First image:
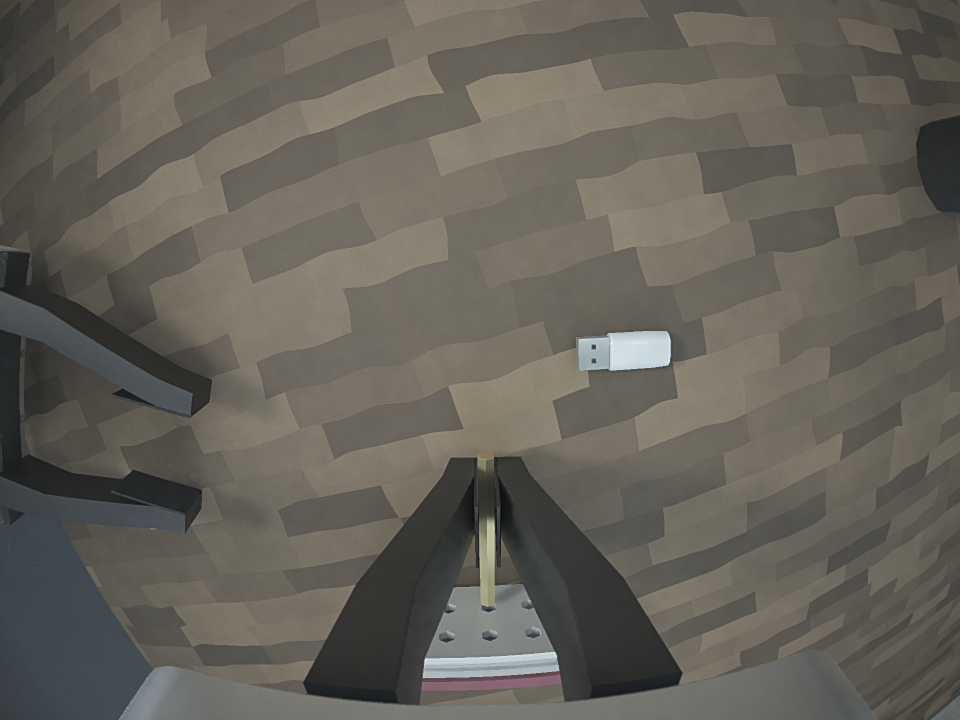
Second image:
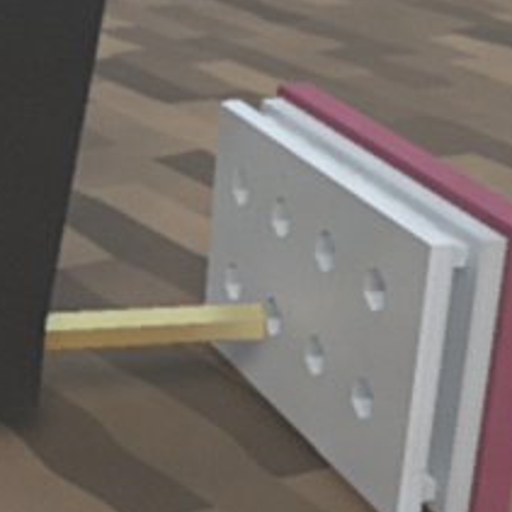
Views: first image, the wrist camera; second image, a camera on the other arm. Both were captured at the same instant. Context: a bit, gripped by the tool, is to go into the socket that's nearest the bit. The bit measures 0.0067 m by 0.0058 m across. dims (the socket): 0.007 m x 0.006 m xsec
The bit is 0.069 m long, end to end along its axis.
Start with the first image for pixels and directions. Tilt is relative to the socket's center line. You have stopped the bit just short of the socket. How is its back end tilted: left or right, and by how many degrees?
Right, 2°

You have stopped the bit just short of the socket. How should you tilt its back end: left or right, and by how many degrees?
Left, 2°
